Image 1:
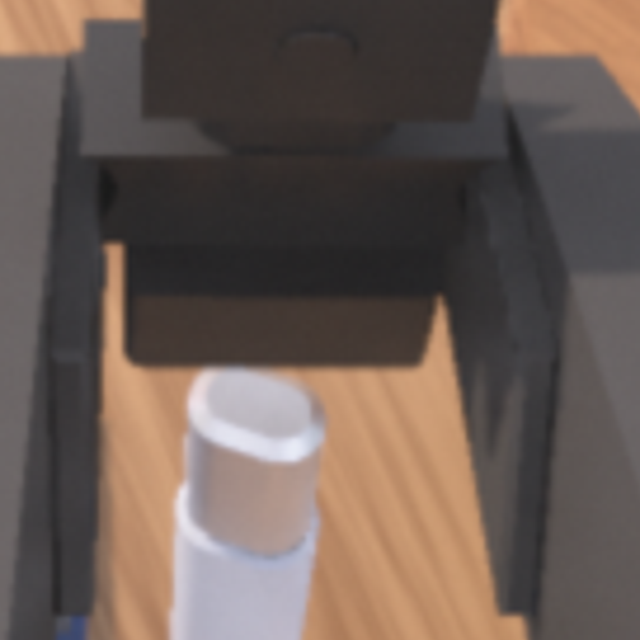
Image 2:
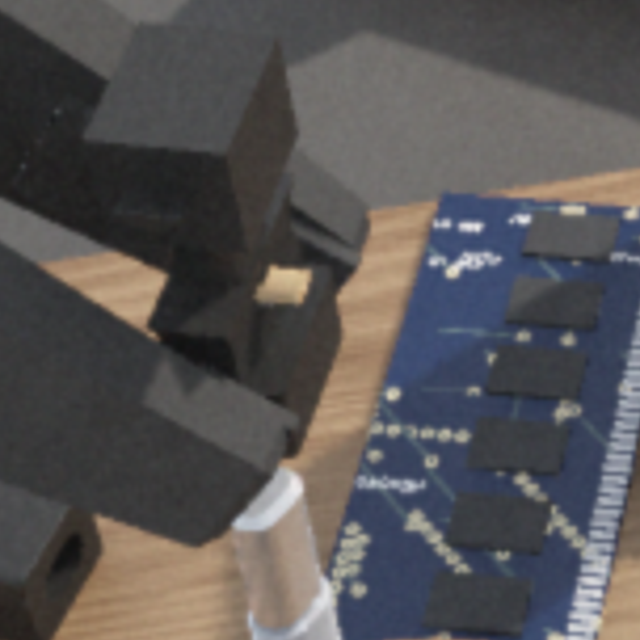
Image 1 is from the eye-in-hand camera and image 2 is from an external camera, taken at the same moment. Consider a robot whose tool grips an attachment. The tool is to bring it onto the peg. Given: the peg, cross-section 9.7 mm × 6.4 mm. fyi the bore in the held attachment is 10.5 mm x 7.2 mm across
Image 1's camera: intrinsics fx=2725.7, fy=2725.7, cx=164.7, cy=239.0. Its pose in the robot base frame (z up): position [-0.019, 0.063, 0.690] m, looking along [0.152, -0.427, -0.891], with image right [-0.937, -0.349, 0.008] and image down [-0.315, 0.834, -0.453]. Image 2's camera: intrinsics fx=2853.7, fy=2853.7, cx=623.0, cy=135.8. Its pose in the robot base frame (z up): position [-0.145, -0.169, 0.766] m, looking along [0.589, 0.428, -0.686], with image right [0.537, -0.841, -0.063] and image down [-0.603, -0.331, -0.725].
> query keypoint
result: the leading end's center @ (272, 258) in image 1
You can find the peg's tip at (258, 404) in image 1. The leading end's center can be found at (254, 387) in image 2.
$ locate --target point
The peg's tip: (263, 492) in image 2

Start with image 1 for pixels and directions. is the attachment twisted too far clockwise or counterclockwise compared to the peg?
counterclockwise
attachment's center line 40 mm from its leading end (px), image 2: (190, 121)
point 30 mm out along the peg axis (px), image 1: (277, 201)
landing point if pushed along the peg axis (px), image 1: (261, 377)

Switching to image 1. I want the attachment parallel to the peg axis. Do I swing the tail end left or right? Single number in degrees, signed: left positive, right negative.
1
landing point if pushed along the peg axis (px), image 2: (279, 496)
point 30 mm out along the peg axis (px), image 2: (220, 311)
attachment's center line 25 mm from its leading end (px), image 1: (296, 57)

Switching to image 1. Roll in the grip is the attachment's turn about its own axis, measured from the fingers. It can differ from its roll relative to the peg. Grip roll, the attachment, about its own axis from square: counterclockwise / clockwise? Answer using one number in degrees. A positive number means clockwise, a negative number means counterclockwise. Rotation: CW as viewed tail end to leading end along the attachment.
0
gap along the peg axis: 18.4 mm

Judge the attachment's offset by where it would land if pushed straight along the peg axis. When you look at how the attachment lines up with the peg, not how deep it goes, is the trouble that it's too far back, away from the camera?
Yes

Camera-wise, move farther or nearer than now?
Nearer
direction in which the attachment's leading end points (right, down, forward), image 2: [0.07, 0.72, 0.69]

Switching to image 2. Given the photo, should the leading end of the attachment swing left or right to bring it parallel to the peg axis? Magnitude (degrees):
left, 1 degree

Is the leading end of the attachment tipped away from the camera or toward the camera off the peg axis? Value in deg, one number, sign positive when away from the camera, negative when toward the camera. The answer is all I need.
0
